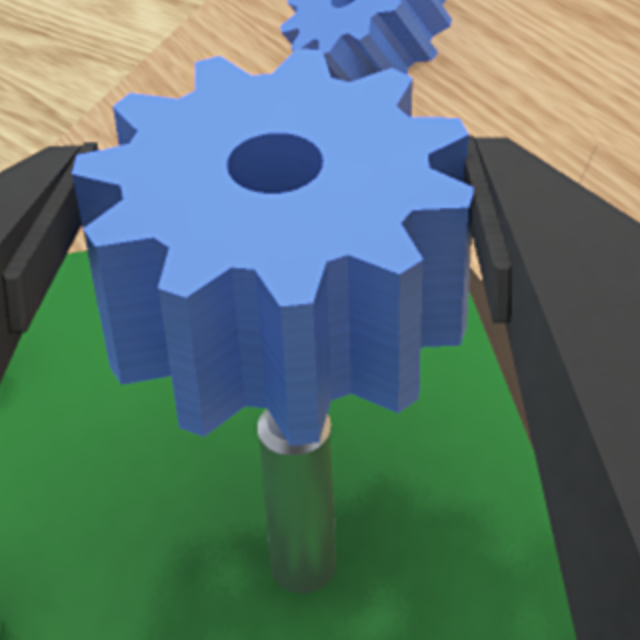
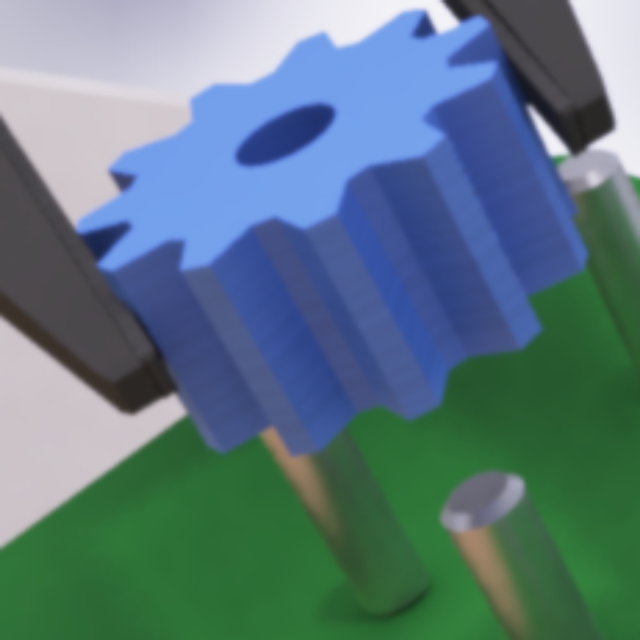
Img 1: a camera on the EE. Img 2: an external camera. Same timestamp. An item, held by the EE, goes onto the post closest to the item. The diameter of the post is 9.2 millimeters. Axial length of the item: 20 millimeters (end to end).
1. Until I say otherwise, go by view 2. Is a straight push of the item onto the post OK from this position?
Yes. It's lined up and straight, so push it straight on.
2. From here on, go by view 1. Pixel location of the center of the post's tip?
(293, 419)
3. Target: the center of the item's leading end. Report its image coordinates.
(284, 299)
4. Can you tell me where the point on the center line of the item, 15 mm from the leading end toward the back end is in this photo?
(277, 200)
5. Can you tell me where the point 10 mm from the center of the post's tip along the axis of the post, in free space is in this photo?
(290, 365)
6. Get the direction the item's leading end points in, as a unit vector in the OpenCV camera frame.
[0.01, 0.77, 0.63]
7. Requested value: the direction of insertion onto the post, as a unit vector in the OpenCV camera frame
[0.01, 0.78, 0.63]
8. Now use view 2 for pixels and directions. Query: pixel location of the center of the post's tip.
(477, 492)
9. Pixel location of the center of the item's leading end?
(384, 318)
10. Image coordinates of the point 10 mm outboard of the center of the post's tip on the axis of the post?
(434, 413)
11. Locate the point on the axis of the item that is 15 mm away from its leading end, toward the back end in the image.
(312, 184)
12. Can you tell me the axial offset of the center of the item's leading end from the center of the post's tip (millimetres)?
21
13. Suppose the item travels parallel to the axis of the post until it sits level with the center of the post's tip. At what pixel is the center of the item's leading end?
(478, 491)
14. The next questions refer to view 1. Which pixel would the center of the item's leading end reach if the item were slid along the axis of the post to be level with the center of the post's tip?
(292, 420)
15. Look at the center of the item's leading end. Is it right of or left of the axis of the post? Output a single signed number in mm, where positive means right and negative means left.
0
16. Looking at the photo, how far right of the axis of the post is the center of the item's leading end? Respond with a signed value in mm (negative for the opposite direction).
0
